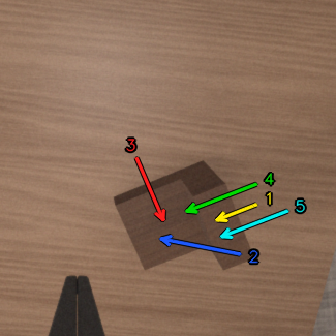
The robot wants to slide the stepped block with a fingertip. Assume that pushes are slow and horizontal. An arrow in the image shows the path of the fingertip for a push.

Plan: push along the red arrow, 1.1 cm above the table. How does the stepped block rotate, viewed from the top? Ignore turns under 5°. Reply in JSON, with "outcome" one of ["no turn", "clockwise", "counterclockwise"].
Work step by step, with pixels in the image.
The push goes from [136, 158] to [163, 219].
In the image, it goes mostly down.
The center of mass is at [189, 216]. Projected to the push's height, it's at [186, 212].
The push's line passes left of the center of mass.
Pushing down, left of the center of mass, turns it counterclockwise.
Answer: {"outcome": "counterclockwise"}
